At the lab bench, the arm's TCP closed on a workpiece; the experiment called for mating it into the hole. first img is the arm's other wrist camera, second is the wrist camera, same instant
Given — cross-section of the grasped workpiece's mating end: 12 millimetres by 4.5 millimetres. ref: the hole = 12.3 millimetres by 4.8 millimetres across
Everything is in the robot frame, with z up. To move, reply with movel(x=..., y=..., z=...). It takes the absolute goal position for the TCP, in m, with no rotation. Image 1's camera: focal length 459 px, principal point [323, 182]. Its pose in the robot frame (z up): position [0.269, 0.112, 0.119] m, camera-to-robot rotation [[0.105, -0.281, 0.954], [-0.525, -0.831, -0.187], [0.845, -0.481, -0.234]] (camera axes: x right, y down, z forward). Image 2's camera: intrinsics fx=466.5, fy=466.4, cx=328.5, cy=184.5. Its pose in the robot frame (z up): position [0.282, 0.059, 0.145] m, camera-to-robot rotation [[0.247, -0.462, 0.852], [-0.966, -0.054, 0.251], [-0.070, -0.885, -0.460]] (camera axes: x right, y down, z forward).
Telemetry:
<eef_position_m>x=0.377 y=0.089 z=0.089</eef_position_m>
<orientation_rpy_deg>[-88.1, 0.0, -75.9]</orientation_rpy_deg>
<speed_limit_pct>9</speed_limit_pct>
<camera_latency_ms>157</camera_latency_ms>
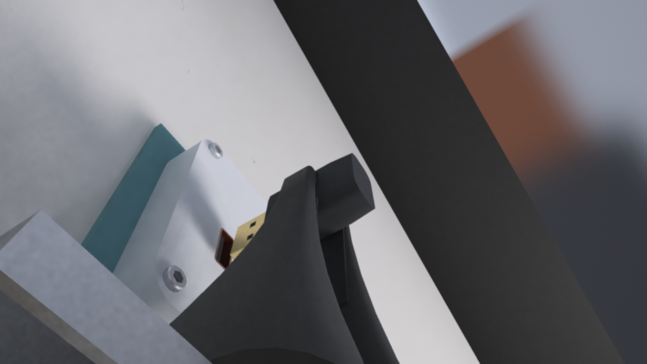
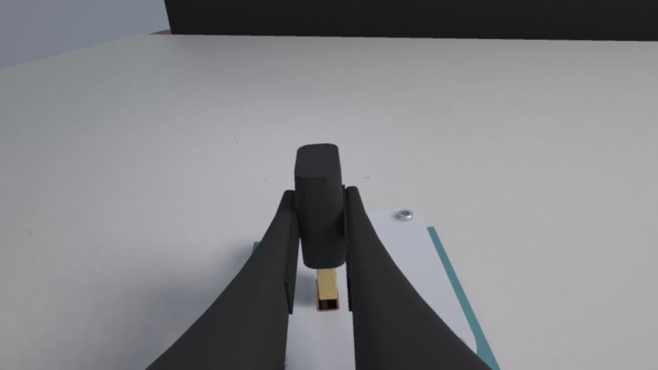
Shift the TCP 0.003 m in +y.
movel(x=0.377, y=0.092, z=0.089)
